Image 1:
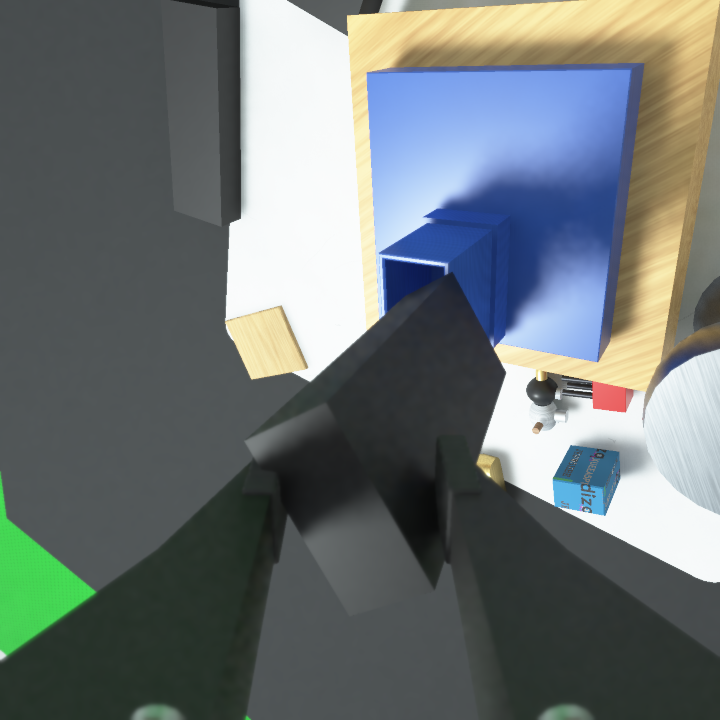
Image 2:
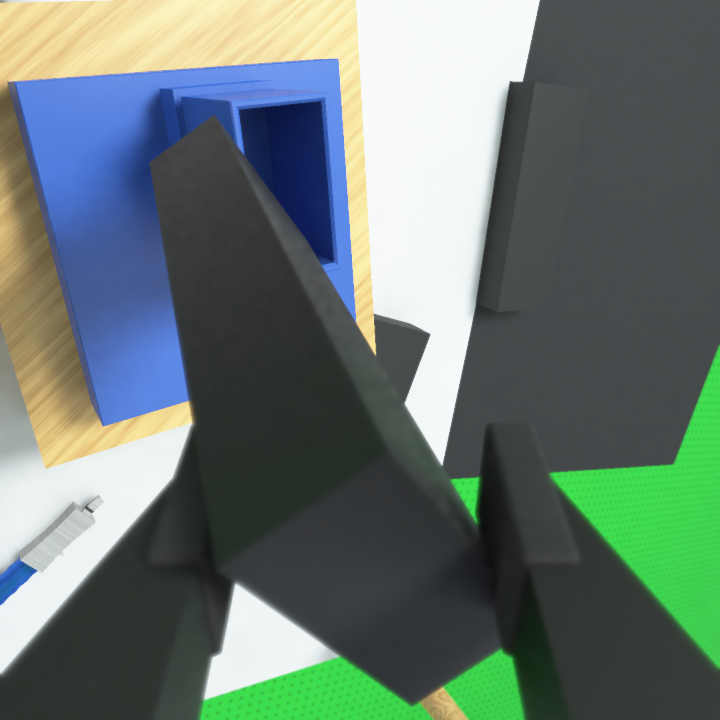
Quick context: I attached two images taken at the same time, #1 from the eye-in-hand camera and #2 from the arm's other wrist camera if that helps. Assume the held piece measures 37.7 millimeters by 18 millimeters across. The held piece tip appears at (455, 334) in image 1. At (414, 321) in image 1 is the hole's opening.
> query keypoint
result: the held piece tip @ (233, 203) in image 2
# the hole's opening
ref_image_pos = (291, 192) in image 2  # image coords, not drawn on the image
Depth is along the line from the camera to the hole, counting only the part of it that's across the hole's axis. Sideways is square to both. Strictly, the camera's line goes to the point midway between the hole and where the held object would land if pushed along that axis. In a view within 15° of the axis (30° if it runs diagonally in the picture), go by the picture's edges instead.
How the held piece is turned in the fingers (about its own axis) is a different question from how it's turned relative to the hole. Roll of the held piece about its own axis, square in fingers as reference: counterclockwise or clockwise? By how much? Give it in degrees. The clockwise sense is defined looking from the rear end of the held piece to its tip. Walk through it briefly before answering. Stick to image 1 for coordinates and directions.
Across its tip, its midline runs from (428, 283) to (482, 383)
Square in the fingers, that would run from (458, 277) to (453, 387)
So it's rolled about 31° counterclockwise
So: 31° counterclockwise

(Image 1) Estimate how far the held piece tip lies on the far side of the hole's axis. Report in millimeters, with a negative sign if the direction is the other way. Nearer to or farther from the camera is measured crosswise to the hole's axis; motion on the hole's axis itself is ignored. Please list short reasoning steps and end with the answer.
Image 1: tip at (455, 334), hole at (414, 321)
Image 2: tip at (233, 203), hole at (291, 192)
Let g be the gap along the axis, d the offset away from image 1's camera, and s the offset downward in image 1
s ≈ 12.5 mm
In image 1 it looks -7.7 mm out along the axis: 0.59 g + 0.81 d - 0.04 s = -7.7
In image 2 it looks 6.7 mm across the axis (down is positive): -0.95 d - 0.31 s = 6.7
Solving: g = 3.1 mm, d = -11.1 mm
So: -11.1

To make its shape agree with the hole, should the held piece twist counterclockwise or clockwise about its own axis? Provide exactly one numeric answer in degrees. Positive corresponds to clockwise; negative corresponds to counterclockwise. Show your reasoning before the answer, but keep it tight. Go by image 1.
Across its tip, its midline runs from (428, 283) to (482, 383)
Matched to the hole, that would run from (458, 277) to (452, 387)
So it's rolled about 31° counterclockwise
So: 31

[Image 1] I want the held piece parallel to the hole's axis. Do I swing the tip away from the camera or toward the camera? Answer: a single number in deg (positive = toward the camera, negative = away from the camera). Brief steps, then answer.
Tip at (455, 334)
50 mm back along its center line: (421, 386)
If it were straight, that would be at (380, 406)
The difference has a component of 39.2 px toward the camera
At about 2.81 px/mm, that's 39.2 / 2.81 = 14.0 mm
Its rear end leans asin(14.0 / 50) = 16° that way, so its tip points away from the camera
So: 16
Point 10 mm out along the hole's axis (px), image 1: (400, 332)
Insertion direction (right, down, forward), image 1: [0.51, -0.42, 0.75]
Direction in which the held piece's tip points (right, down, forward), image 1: [0.30, -0.30, 0.90]
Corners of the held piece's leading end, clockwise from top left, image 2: (149, 162), (214, 114), (306, 239), (249, 280)
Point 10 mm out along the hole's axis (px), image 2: (309, 198)
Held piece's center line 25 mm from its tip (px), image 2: (251, 245)
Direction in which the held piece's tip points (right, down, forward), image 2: [-0.30, -0.53, 0.79]
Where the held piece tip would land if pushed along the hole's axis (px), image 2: (228, 201)
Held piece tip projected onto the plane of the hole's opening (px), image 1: (459, 330)
